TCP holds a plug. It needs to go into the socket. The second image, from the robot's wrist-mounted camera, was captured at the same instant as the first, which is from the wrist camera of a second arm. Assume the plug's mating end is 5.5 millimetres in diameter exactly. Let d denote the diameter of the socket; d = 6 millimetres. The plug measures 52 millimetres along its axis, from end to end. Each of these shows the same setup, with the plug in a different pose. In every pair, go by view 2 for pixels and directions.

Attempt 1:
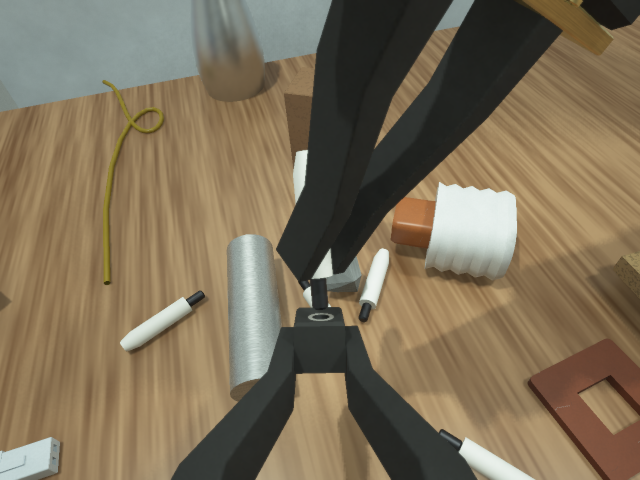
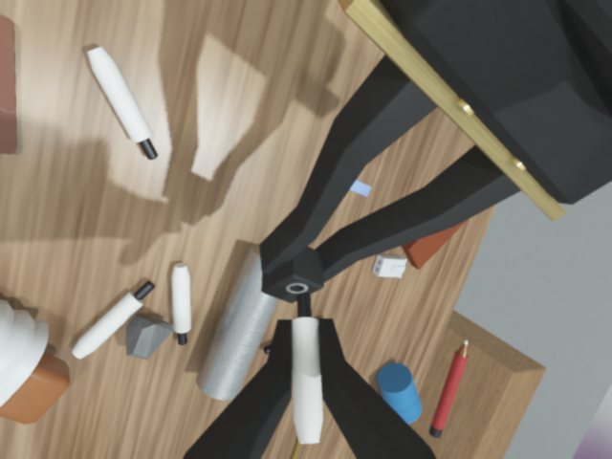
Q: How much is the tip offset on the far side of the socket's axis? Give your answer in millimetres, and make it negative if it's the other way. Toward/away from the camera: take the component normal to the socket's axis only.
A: -2.9
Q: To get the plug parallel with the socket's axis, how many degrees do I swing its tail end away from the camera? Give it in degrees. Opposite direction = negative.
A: -5
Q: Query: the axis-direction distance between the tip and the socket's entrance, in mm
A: 4.0 mm

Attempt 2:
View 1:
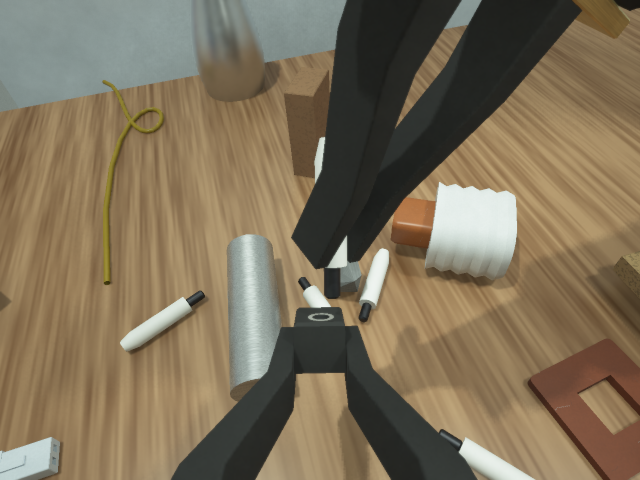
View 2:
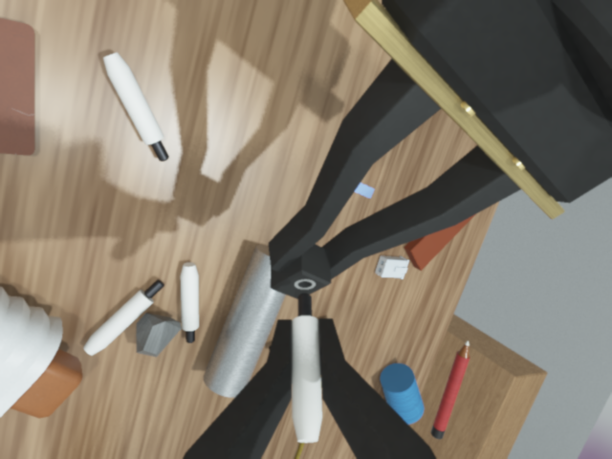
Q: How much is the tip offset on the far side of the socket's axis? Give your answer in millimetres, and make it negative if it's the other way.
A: -5.5
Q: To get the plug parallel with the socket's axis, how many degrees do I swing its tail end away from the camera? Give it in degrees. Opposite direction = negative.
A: 0
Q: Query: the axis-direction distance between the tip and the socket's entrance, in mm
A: 7.7 mm

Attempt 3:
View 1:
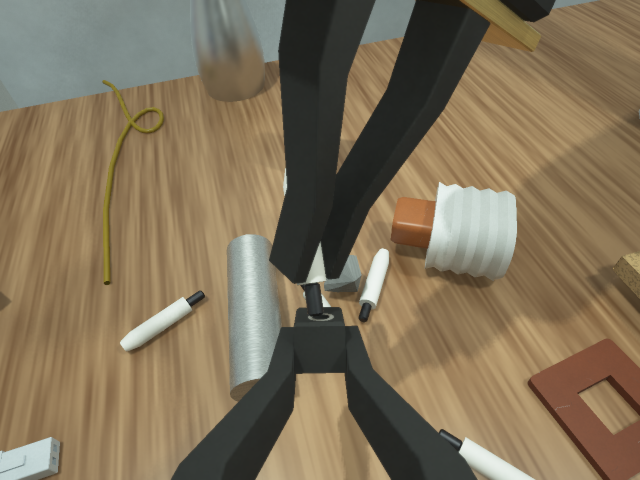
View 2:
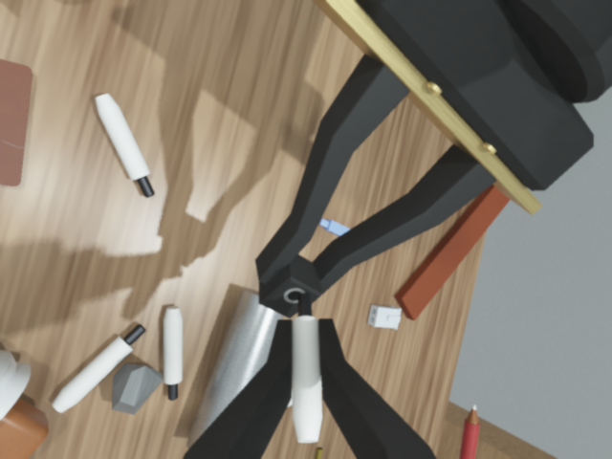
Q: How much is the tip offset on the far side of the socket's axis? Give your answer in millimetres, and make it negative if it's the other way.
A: -1.7
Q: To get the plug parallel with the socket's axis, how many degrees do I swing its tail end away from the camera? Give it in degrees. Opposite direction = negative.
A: -15
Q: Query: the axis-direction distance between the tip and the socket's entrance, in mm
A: 1.6 mm

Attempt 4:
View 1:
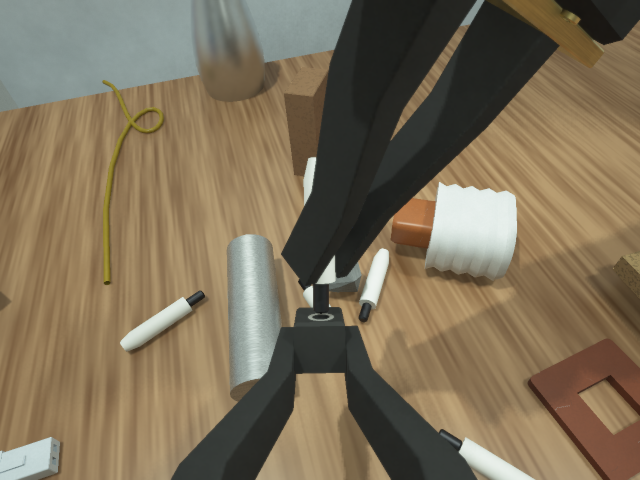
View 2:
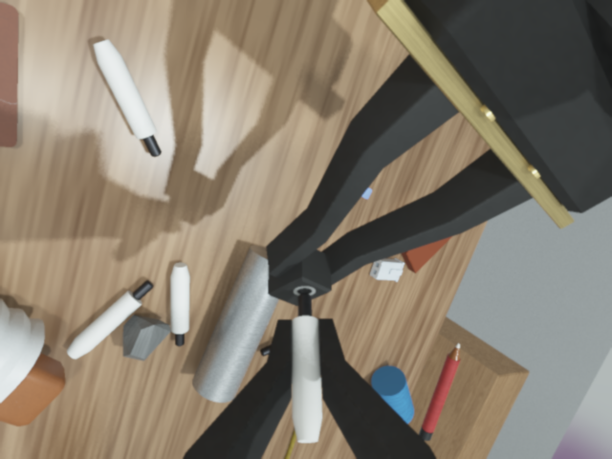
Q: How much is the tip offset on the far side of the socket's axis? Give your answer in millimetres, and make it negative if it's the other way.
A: -0.2
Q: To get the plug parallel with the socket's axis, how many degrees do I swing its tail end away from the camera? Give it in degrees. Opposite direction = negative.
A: 0
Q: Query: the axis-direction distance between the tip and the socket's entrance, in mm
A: 1.8 mm

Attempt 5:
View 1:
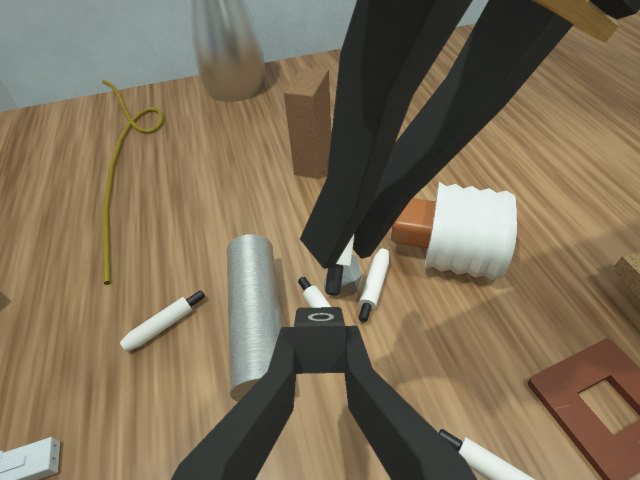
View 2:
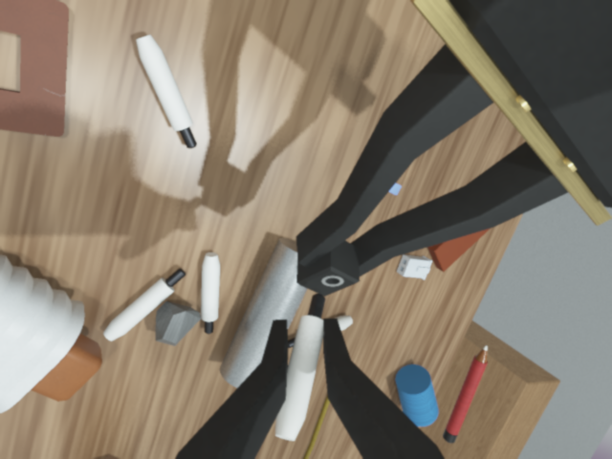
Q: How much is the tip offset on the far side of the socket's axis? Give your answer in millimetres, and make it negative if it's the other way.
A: -0.6
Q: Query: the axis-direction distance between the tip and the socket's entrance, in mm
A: 6.9 mm

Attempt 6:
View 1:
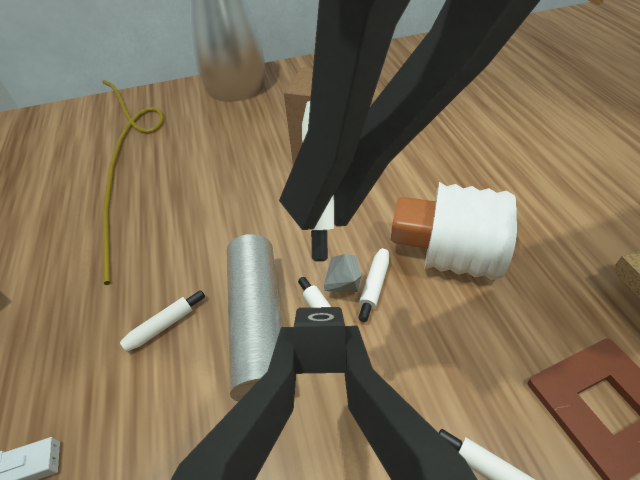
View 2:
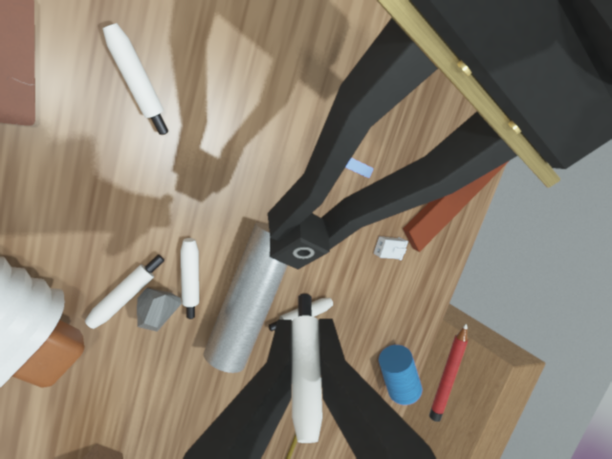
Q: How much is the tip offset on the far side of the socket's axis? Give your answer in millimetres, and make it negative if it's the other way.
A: 0.0
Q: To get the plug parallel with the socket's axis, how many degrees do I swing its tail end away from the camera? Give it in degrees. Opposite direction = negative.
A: 0
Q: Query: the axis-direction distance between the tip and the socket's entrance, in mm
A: 19.6 mm
